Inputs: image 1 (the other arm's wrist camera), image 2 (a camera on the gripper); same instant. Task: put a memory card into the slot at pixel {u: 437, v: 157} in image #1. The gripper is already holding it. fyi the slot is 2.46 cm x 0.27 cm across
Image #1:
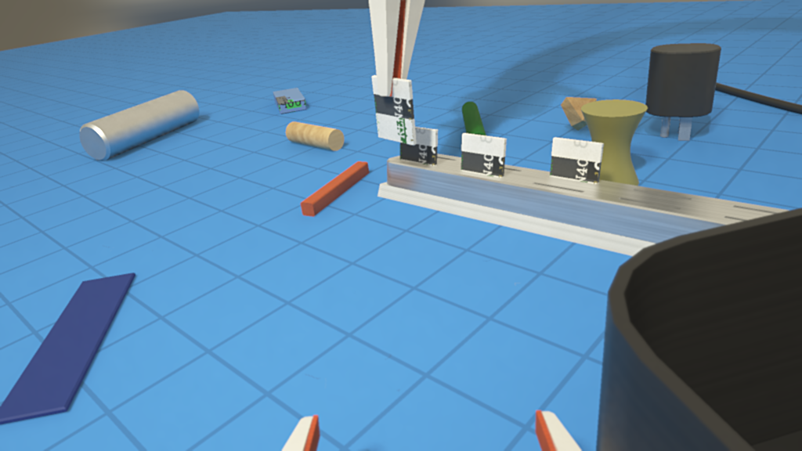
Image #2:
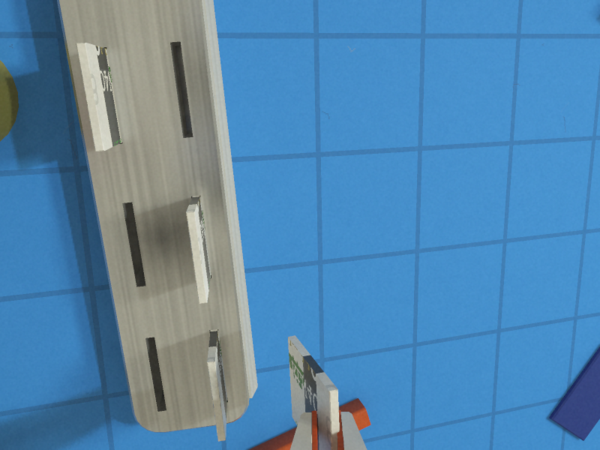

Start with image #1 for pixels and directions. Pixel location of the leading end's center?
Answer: (397, 140)

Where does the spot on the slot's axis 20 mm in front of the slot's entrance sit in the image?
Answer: (438, 122)

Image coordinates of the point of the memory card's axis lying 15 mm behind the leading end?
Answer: (394, 112)

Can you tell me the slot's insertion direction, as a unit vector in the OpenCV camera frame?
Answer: [-0.01, 0.95, 0.32]

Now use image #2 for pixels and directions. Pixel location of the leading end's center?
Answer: (293, 376)

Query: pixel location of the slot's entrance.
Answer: (156, 375)

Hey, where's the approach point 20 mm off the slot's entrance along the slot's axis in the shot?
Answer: (145, 413)

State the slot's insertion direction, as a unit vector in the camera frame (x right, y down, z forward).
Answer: [-0.11, -0.24, 0.96]

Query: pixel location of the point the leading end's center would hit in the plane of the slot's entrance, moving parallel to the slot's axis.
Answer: (288, 350)

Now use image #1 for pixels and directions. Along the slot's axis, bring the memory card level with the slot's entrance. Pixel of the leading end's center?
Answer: (396, 170)

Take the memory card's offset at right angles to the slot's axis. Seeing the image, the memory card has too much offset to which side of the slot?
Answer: The left

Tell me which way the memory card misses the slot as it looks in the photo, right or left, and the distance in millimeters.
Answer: Left, 22.1 millimeters

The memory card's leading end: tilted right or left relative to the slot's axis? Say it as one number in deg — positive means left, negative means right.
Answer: -5

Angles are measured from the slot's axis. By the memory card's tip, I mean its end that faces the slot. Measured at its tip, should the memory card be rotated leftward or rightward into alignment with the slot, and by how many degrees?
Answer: Leftward, 5°

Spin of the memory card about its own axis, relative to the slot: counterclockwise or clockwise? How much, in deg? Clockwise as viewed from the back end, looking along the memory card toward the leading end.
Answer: 3 deg clockwise

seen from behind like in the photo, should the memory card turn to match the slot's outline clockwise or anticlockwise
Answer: anticlockwise

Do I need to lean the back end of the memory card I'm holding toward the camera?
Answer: No.

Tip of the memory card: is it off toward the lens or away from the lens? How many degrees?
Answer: Away from the lens, 11°

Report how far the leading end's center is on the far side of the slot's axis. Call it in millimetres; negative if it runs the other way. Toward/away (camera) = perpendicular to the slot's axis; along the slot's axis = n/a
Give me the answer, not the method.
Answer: -33.4

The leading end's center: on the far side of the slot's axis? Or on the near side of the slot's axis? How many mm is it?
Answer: 33.4 mm to the near side

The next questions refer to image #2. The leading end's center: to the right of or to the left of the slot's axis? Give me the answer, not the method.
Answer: right

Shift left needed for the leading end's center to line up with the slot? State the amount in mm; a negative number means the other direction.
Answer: 39.1
